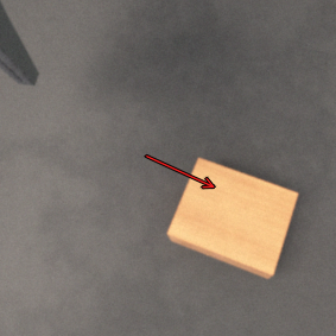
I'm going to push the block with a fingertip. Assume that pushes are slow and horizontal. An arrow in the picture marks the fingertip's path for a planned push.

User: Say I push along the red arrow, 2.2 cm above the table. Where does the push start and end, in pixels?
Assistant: From [146, 156] to [213, 186]

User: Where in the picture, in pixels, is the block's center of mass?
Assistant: [233, 217]

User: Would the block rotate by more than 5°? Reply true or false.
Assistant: true
